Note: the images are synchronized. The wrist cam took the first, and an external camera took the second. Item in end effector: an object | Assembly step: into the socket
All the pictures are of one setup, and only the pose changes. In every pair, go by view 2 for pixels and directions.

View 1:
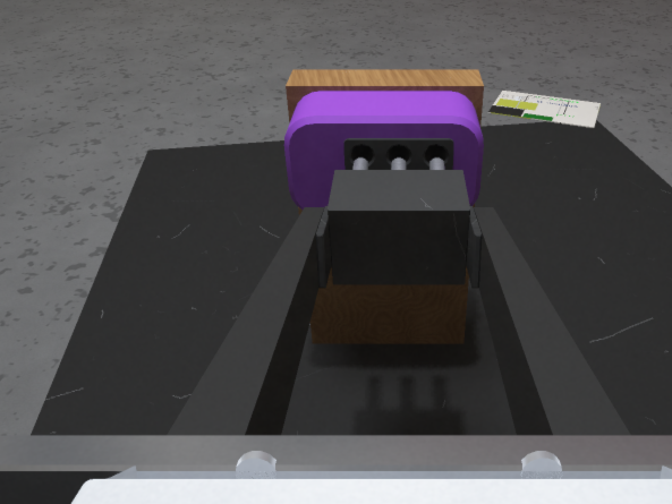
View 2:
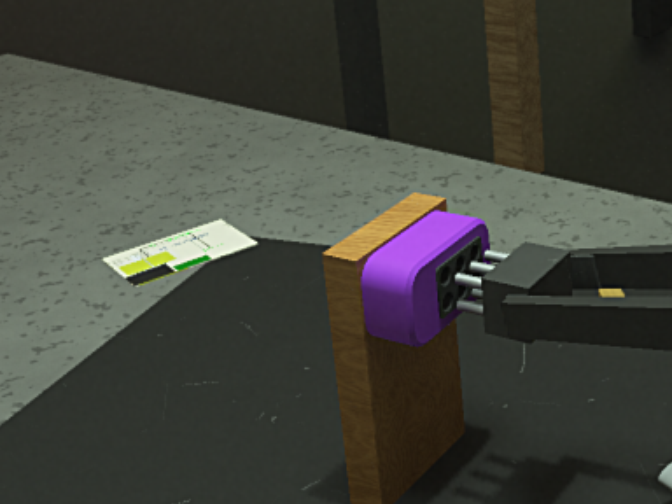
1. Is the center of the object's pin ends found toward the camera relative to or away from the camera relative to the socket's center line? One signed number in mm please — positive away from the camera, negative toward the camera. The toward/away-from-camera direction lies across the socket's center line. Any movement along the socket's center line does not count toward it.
0.0

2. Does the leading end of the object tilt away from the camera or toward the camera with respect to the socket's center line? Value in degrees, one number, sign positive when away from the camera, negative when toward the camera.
0

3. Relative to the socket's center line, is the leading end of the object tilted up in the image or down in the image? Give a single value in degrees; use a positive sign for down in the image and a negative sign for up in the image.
0

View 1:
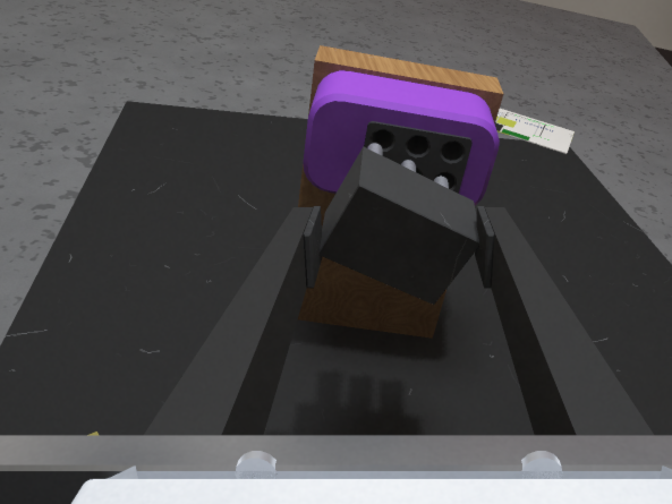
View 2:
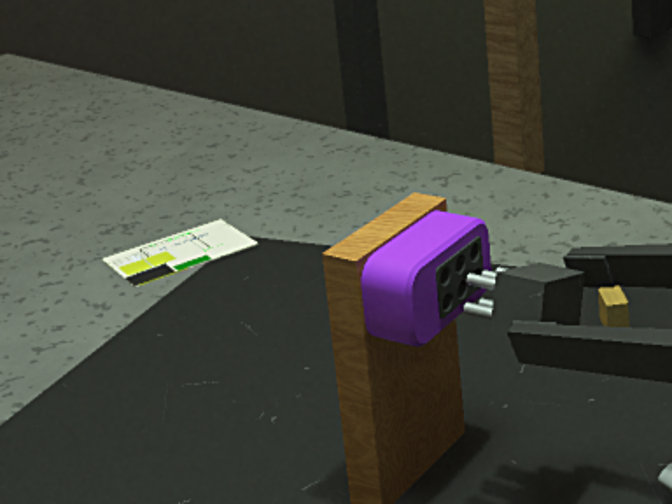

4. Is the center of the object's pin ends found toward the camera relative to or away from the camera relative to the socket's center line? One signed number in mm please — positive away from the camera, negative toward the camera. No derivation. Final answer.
-4.0

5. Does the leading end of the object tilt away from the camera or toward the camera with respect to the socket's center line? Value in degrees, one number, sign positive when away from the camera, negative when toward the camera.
0

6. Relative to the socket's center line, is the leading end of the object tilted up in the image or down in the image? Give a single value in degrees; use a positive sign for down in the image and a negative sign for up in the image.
0

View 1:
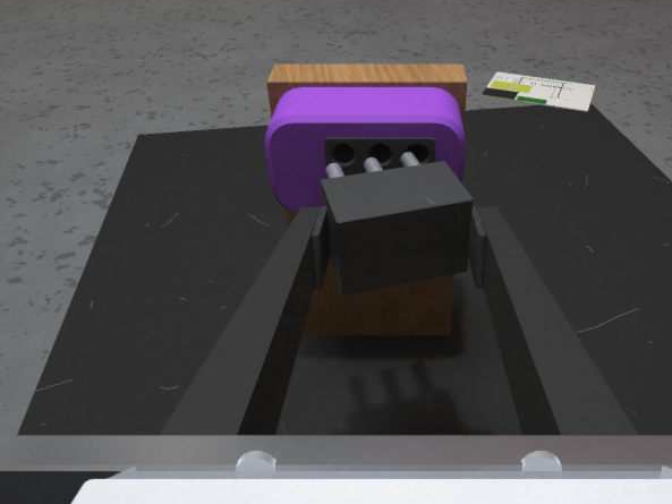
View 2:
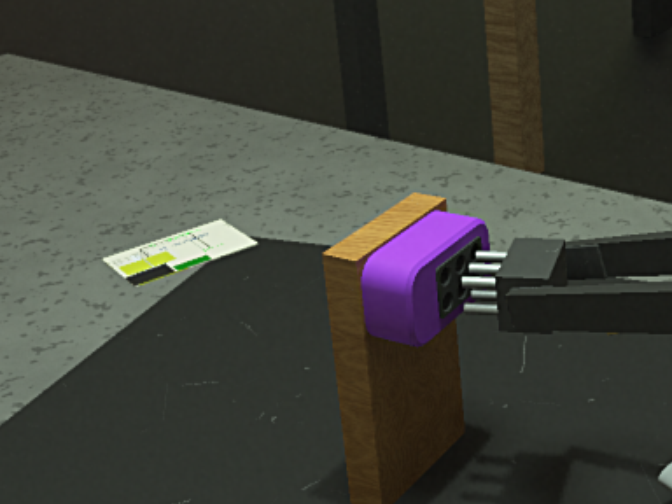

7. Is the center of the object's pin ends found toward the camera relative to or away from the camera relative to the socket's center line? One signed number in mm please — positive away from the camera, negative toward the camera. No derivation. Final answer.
-2.5

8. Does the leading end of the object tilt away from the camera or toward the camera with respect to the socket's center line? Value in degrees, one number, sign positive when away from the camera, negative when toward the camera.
-14

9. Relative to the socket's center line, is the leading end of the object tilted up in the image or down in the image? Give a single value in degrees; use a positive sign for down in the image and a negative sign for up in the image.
+9

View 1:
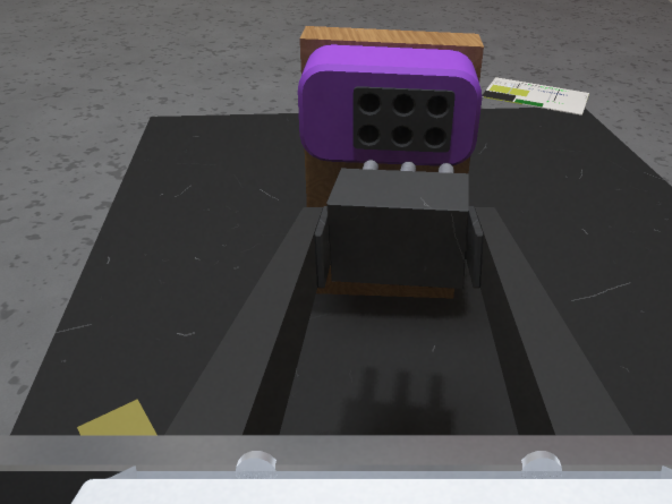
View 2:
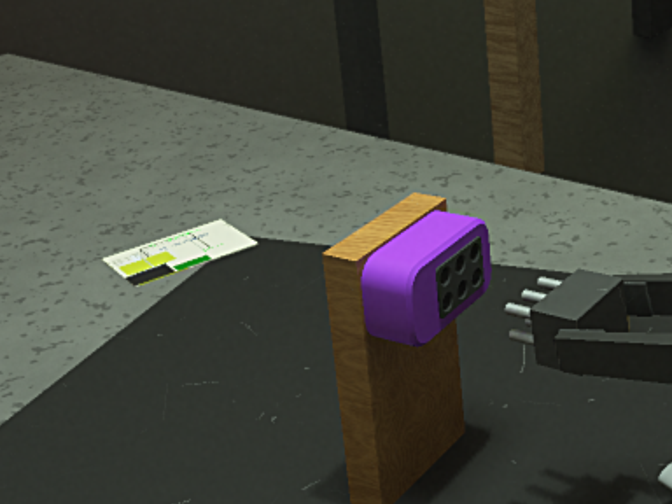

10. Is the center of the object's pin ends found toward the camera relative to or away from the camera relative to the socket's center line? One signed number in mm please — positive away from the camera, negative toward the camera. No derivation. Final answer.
+6.6

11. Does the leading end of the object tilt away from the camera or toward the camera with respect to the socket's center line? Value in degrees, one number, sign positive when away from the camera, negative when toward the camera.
+6

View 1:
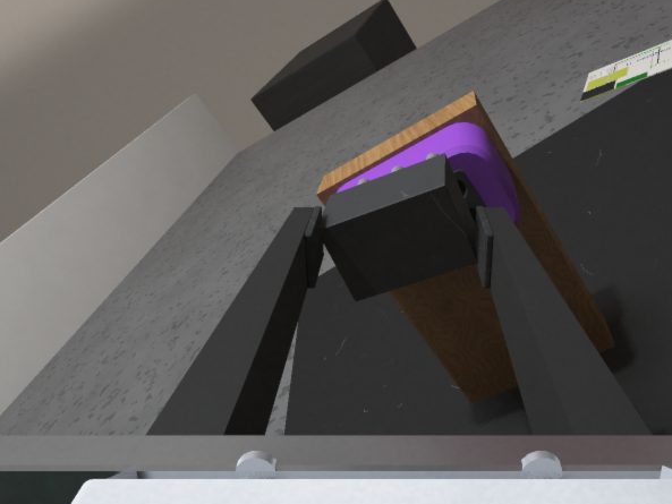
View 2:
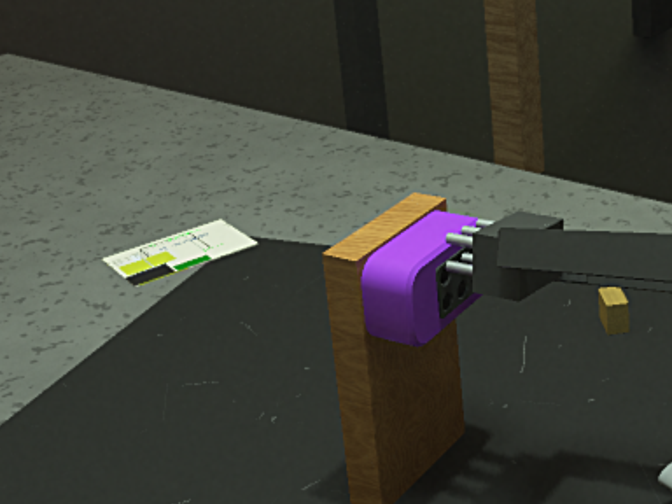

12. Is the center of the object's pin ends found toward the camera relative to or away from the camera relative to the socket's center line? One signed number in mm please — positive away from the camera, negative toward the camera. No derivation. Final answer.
-8.6

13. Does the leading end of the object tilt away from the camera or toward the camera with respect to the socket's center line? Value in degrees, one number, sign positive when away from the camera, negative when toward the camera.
+1

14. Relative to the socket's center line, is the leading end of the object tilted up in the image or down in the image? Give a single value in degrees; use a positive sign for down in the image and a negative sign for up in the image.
+1

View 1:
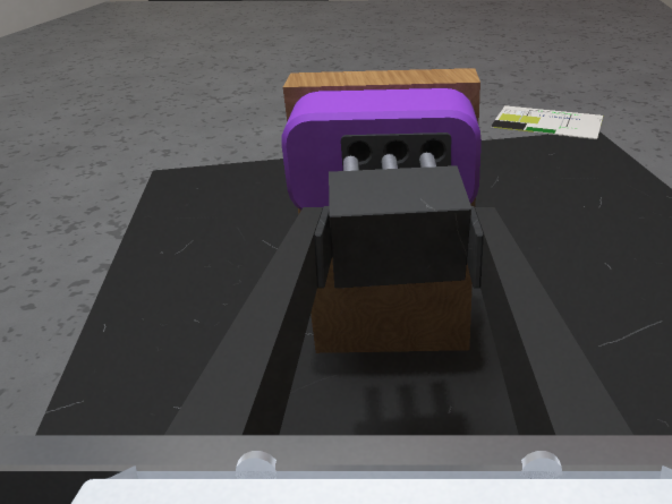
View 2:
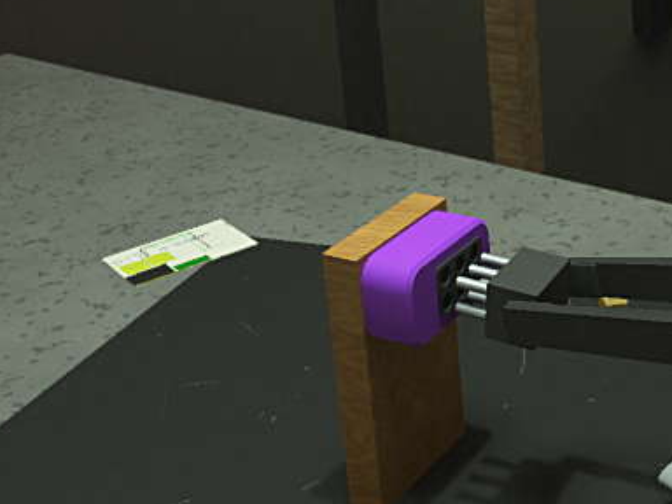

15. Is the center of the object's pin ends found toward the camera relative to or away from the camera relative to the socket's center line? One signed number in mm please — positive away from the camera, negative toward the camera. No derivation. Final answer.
-2.0

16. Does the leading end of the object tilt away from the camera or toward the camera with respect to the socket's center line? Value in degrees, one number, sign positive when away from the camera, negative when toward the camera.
-8

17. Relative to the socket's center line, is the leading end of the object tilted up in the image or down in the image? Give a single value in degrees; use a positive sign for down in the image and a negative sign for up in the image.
-2
